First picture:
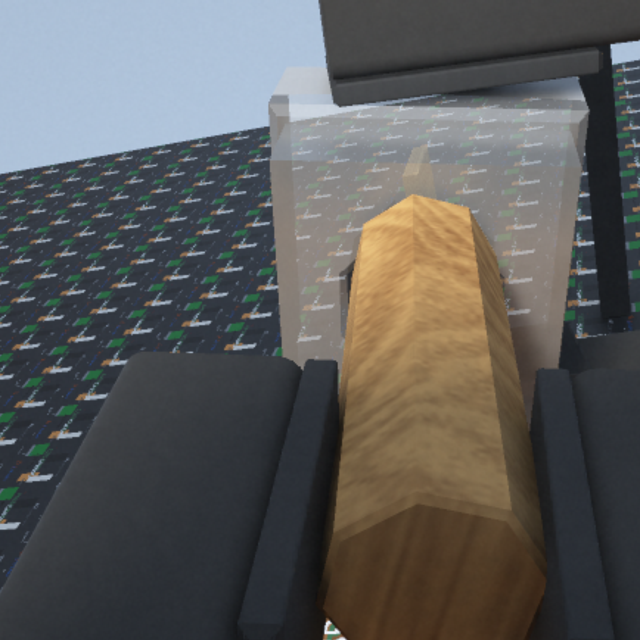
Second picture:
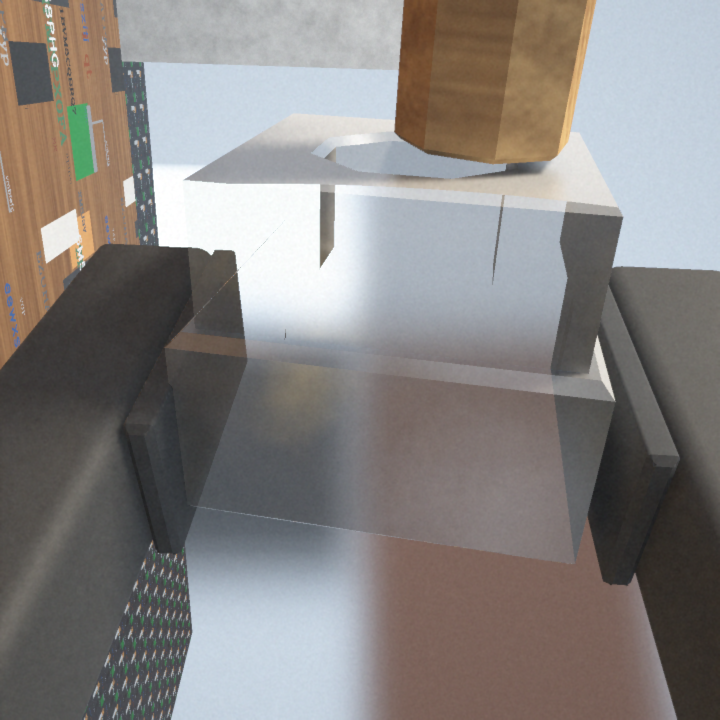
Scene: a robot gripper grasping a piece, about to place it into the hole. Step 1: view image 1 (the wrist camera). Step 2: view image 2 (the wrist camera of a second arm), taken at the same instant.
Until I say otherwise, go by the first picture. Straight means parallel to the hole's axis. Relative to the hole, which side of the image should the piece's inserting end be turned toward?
Right
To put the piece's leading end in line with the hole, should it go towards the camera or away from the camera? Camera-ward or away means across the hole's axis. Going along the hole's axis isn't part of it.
Away
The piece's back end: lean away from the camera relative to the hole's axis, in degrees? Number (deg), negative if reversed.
-1.3
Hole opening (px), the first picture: [421, 307]
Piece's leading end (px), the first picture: [423, 264]
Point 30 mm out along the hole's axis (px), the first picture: [409, 515]
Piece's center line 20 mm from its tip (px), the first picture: [427, 378]
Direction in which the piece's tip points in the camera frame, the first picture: [0.01, -0.59, 0.81]
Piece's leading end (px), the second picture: [480, 142]
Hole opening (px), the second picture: [416, 151]
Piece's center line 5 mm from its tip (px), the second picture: [491, 64]
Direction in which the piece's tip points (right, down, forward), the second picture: [-0.05, 0.86, 0.51]
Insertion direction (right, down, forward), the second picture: [-0.03, 0.88, 0.48]
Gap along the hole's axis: 1.0 mm
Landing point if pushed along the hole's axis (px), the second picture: [478, 156]
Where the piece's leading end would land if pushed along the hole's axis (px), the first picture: [423, 259]
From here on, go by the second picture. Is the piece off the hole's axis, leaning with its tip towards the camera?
No
